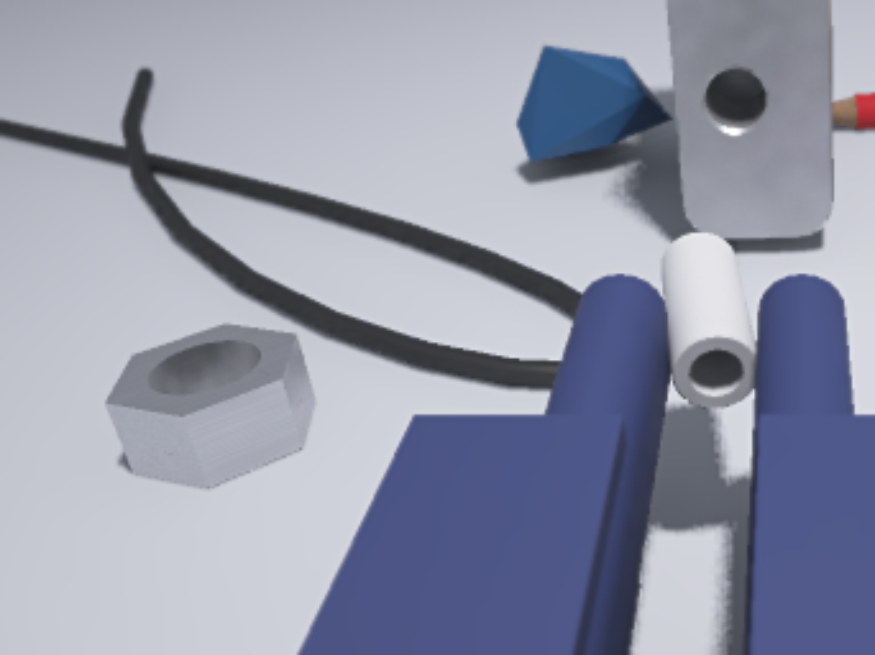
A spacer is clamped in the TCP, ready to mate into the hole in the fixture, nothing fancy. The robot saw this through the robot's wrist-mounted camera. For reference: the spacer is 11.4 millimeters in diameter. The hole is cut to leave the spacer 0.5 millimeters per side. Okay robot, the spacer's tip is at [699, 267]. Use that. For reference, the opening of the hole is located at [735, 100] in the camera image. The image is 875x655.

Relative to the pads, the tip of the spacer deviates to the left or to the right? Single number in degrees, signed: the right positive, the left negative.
-8
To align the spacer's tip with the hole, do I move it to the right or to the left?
right
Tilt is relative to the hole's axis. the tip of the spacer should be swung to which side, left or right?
right
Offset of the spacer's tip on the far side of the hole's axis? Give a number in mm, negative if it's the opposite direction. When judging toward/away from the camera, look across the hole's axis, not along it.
4.4
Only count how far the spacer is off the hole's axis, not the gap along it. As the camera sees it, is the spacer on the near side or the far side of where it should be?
the far side
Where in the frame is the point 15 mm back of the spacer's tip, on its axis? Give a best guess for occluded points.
[707, 317]
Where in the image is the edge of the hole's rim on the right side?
[766, 105]
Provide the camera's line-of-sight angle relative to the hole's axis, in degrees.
18
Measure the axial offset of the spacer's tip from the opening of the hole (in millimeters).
66.7
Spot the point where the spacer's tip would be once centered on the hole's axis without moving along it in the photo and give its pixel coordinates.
[715, 242]
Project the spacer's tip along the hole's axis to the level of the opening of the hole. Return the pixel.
[723, 119]
